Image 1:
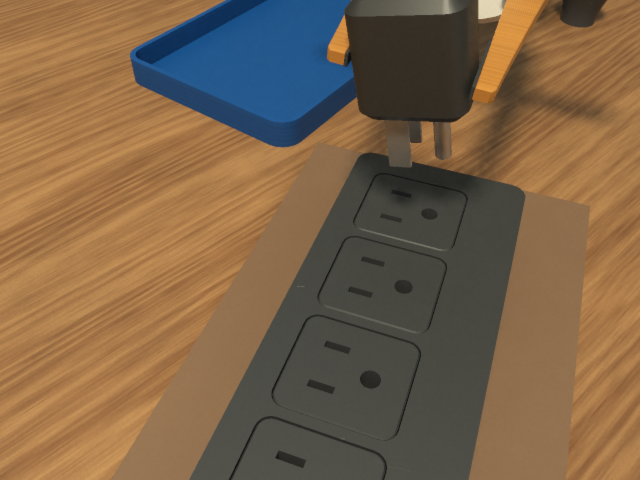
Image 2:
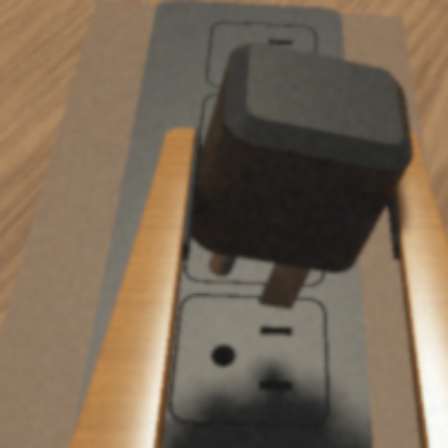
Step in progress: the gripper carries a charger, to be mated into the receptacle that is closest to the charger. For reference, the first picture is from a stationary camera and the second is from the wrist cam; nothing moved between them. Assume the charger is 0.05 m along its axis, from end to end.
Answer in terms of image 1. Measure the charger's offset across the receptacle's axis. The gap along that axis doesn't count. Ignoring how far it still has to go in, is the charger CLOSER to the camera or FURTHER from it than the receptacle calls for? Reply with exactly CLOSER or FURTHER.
CLOSER
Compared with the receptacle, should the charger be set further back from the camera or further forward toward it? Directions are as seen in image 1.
Further back
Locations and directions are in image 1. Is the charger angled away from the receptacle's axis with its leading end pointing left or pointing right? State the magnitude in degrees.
12 degrees right
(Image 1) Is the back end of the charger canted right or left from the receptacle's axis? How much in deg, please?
12 degrees left
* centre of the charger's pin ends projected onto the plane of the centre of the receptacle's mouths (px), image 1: [413, 217]
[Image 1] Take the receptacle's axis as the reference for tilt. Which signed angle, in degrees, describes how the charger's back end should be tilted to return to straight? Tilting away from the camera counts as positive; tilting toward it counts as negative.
-2°
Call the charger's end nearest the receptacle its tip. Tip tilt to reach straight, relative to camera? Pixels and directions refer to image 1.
2° away from the camera.
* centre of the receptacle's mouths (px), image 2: [251, 356]
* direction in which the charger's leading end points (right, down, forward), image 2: [-0.27, 0.71, 0.65]
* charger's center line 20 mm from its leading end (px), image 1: [418, 93]
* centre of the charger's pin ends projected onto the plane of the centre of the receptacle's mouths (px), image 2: [245, 341]
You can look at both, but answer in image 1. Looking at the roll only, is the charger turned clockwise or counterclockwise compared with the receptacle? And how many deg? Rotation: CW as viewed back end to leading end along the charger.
0 degrees
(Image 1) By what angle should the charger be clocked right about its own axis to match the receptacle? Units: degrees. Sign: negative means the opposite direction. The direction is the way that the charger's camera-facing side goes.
0
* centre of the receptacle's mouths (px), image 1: [411, 209]
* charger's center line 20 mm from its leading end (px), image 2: [276, 208]
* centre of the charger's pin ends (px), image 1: [423, 154]
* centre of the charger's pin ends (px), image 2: [249, 272]
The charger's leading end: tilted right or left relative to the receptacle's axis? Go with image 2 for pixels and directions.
left
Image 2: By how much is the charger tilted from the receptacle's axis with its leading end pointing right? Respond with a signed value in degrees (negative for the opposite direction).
-12
